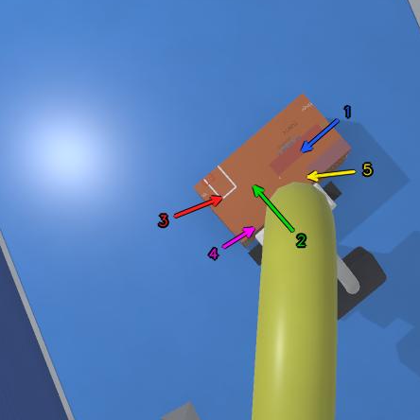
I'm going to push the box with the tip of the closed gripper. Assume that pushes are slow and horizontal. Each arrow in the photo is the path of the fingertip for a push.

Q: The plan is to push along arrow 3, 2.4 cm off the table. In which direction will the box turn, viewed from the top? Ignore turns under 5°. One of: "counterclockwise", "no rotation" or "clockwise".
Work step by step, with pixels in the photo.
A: The push goes from (175, 216) to (220, 198).
In the photo, it goes mostly right.
The center of mass is at (272, 174).
The push's line passes through the center of mass.
Pushing right, through the center of mass, slides it with almost no turn.
Answer: no rotation
